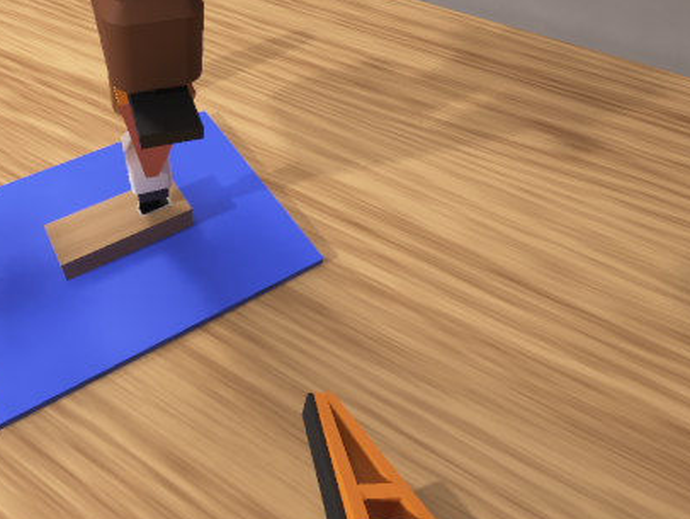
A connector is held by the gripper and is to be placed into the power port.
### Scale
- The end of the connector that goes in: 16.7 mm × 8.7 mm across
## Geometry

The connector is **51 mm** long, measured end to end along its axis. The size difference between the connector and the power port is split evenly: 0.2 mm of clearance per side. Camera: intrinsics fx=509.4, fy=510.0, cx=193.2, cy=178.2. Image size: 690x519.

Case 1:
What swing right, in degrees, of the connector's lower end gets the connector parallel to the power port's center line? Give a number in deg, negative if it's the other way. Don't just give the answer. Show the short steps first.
Lower end at (153, 194)
10 mm back along its center line: (151, 183)
If it were straight, that would be at (151, 182)
The difference has a component of 0.6 px left
At about 1.88 px/mm, that's 0.6 / 1.88 = 0.3 mm
Its top leans asin(0.3 / 10) = 2° that way, so its lower end points right
=> -2
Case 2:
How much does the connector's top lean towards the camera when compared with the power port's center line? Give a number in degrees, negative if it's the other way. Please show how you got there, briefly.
Lower end at (153, 194)
10 mm back along its center line: (151, 183)
If it were straight, that would be at (151, 182)
The difference has a component of 0.6 px closer to the camera
At about 1.44 px/mm, that's 0.6 / 1.44 = 0.4 mm
Its top leans asin(0.4 / 10) = 2° that way, so its lower end points farther from the camera
=> 2
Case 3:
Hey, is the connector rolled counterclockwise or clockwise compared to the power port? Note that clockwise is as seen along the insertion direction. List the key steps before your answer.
Across its lower end, its midline runs from (138, 197) to (167, 190)
Matched to the power port, that would run from (139, 200) to (166, 188)
So it's rolled about 14° clockwise
=> Clockwise
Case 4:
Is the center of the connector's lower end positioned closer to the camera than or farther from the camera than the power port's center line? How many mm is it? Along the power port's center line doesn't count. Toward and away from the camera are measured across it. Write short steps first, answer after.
Lower end at (153, 194), power port at (153, 203)
Gap along the axis ≈ 10.5 mm
Pushed straight in, it lands at (154, 205)
Its miss has a component of 1.9 px closer to the camera
Scale that way ≈ 1.41 px/mm
Offset = 1.9 / 1.41 = 1.3 mm
=> 1.3 mm closer
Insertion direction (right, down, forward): [0.00, 0.64, 0.77]
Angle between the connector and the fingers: 4°
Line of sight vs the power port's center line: 37°
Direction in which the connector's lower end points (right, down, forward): [0.03, 0.61, 0.79]
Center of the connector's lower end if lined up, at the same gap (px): (151, 192)
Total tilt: 3°
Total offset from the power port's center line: 1.5 mm
